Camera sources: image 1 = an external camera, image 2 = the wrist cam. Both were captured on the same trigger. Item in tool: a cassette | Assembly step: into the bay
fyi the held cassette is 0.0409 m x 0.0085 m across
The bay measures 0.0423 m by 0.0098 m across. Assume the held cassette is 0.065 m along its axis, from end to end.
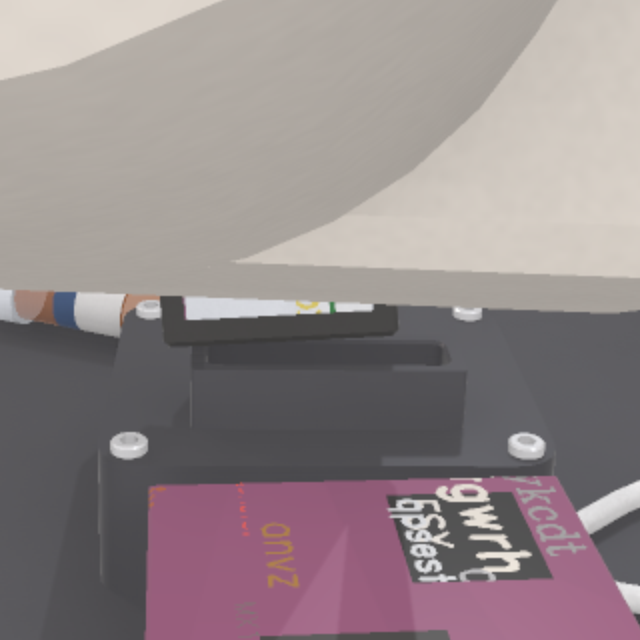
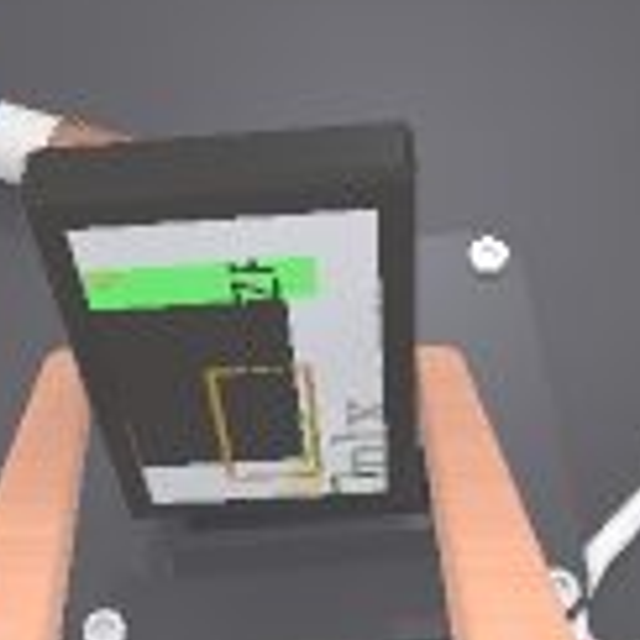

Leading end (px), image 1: (281, 336)
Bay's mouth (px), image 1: (327, 351)
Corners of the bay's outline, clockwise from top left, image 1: (208, 340), (441, 341), (449, 364), (207, 362)
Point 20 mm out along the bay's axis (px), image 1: (330, 245)
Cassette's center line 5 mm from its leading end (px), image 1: (279, 309)
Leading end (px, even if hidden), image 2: (271, 490)
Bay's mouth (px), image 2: (326, 487)
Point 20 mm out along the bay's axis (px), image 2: (332, 425)
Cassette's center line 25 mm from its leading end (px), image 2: (253, 386)
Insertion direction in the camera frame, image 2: [0.00, 0.45, 0.89]
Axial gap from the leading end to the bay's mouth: 3.3 mm
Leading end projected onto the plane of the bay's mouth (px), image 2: (271, 499)
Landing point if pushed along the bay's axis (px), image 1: (281, 354)

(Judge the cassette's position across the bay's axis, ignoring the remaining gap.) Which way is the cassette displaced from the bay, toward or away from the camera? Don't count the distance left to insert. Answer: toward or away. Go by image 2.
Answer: toward

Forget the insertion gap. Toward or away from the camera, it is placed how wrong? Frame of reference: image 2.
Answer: Too much toward the camera

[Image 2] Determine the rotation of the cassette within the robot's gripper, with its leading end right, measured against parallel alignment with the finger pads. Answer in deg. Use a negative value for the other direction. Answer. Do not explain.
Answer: 5.5

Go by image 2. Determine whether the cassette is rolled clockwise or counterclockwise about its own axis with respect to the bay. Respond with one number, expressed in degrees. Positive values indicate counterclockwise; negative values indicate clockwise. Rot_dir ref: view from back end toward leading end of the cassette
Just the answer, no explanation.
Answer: -4.9

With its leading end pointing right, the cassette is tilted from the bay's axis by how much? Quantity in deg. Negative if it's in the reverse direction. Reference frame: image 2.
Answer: 6.1

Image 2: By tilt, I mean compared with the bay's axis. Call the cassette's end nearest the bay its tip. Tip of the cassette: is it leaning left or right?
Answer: Right.

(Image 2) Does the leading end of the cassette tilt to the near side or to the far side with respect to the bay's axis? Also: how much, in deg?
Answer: 7.4° to the near side

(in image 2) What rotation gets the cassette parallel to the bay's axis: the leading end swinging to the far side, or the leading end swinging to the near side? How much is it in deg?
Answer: 7.4° to the far side

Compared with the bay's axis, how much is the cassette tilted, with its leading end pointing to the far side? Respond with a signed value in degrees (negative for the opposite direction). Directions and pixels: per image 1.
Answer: -8.0

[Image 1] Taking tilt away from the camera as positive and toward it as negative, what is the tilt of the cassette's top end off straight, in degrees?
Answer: +8.0°

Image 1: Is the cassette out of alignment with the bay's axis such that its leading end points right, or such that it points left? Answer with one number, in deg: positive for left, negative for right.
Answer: -5.3
